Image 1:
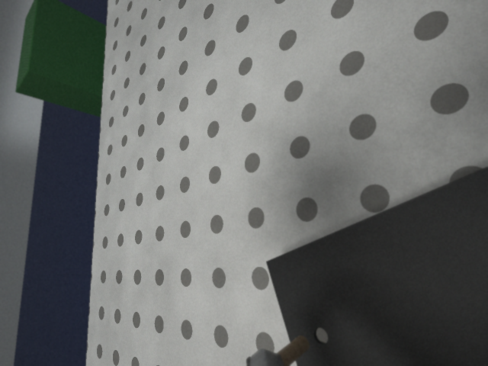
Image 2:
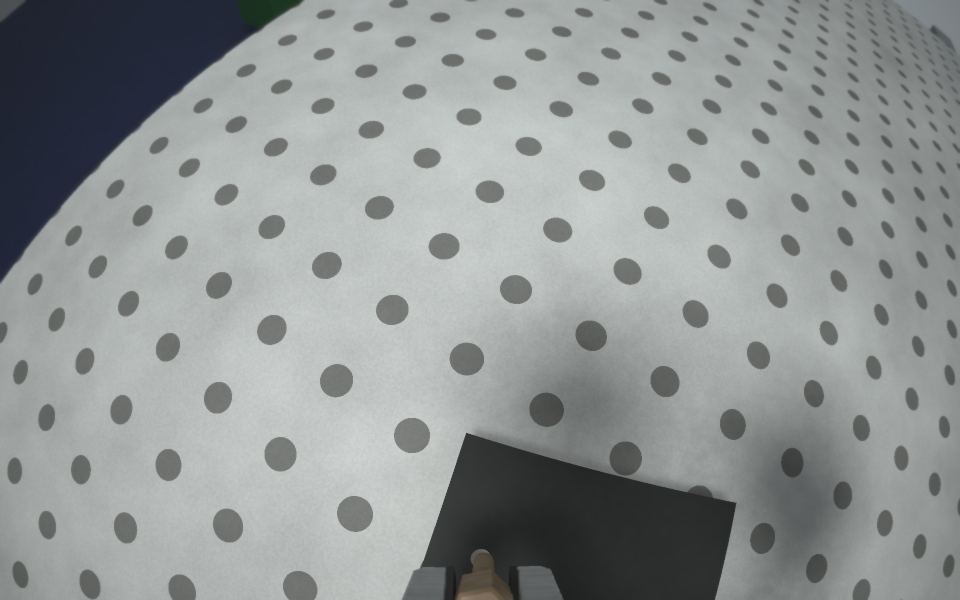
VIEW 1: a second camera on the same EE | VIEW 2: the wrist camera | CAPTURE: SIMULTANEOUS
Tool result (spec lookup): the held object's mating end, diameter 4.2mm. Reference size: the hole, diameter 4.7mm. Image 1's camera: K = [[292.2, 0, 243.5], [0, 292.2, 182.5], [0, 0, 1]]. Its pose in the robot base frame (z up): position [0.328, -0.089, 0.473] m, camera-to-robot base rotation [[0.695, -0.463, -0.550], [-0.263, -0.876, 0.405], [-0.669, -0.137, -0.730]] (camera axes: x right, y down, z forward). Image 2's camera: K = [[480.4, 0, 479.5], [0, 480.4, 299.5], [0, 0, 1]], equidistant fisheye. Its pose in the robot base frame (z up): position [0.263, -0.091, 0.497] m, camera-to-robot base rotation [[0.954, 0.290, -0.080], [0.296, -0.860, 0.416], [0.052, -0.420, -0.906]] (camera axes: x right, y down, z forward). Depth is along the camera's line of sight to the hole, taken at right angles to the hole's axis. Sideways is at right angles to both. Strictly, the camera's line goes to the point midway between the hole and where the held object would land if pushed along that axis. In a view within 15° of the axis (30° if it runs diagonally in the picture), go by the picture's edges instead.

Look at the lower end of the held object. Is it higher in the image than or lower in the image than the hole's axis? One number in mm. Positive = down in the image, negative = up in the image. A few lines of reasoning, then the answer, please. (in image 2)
Leading end at [483, 561], hole at [481, 558]
Gap along the axis ≈ 10.3 mm
Pushed straight in, it lands at [481, 556]
Its miss has a component of 2.0 px up in the image
Scale that way ≈ 4.18 px/mm
Offset = 2.0 / 4.18 = 0.5 mm
Answer: -0.5

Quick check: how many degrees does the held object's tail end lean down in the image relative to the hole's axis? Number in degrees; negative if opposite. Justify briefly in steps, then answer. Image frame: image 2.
Leading end at [483, 561]
20 mm back along its center line: [482, 587]
If it were straight, that would be at [490, 574]
The difference has a component of 13.1 px down in the image
At about 5.61 px/mm, that's 13.1 / 5.61 = 2.3 mm
Its tail end leans asin(2.3 / 20) = 7° that way, so its leading end points up in the image
Answer: 7

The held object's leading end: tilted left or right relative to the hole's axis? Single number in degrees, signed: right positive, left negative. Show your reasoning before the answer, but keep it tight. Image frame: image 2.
Leading end at [483, 561]
20 mm back along its center line: [482, 587]
If it were straight, that would be at [490, 574]
The difference has a component of 8.0 px left
At about 6.0 px/mm, that's 8.0 / 6.0 = 1.3 mm
Its tail end leans asin(1.3 / 20) = 4° that way, so its leading end points right
Answer: 4
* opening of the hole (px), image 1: [320, 336]
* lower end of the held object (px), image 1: [302, 343]
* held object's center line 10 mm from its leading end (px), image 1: [283, 358]
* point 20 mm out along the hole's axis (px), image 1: [284, 354]
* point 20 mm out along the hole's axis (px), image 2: [486, 569]
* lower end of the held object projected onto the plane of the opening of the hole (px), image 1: [319, 334]

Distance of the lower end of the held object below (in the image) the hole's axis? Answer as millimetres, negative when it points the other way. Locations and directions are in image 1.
-0.5
